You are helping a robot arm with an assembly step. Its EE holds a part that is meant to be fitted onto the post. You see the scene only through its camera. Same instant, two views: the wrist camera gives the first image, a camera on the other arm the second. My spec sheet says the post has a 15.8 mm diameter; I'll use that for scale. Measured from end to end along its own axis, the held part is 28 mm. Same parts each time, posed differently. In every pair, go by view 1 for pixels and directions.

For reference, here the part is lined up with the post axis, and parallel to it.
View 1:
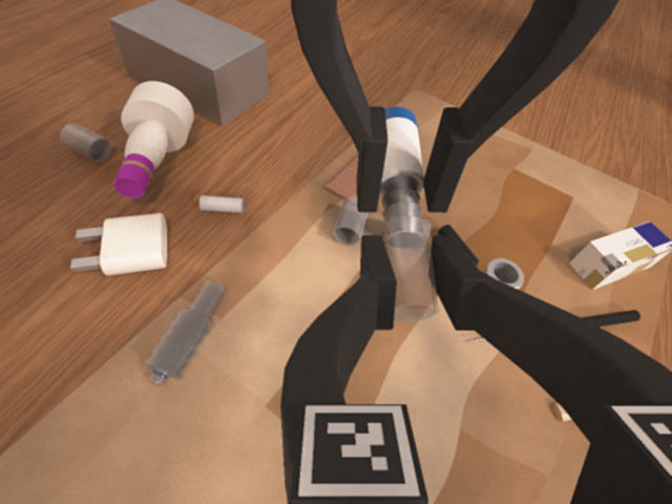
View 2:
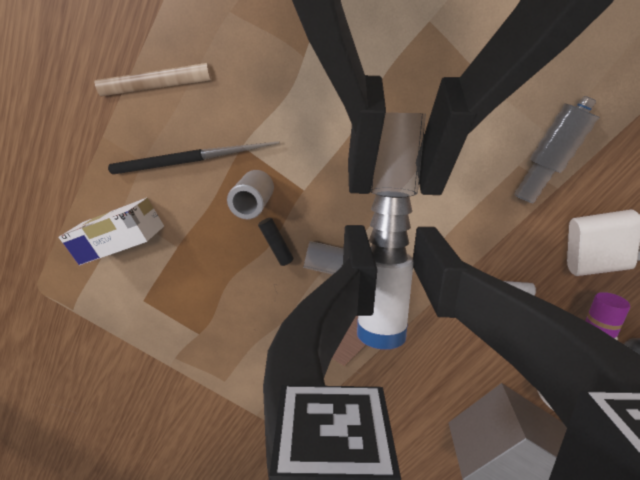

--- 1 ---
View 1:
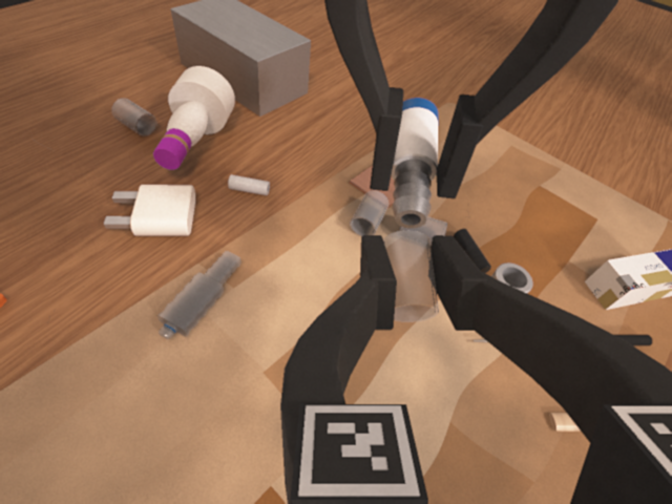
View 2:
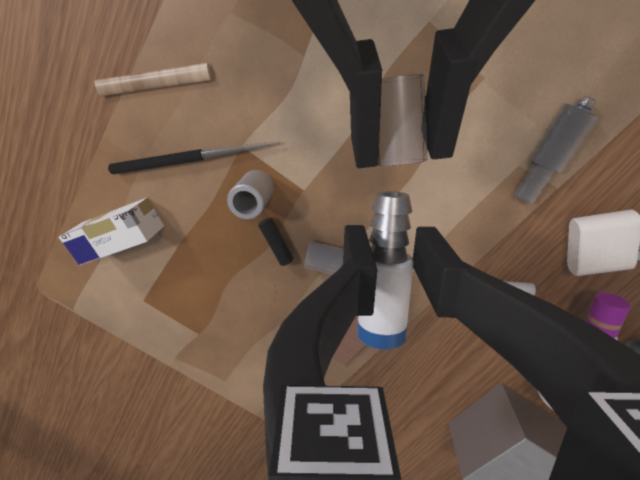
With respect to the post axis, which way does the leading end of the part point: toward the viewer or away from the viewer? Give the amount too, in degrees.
Toward, 3°
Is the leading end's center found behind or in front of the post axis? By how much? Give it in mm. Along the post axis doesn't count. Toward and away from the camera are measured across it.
In front, 2 mm
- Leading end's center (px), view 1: (404, 242)
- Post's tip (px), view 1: (410, 219)
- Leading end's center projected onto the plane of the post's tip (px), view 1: (406, 216)
